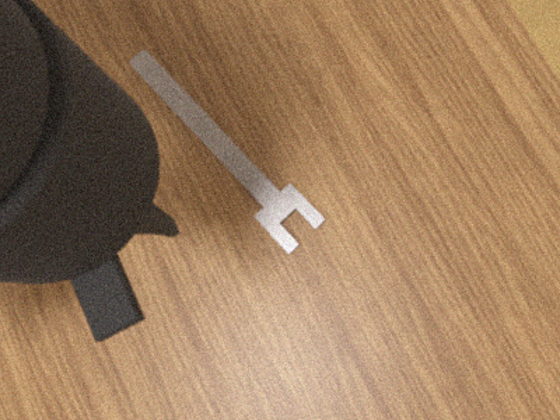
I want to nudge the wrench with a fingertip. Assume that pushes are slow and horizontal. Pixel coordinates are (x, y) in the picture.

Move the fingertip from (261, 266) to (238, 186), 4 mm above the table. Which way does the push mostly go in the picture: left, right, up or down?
up

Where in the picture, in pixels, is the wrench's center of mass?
(227, 152)

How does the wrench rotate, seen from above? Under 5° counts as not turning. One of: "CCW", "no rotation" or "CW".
no rotation
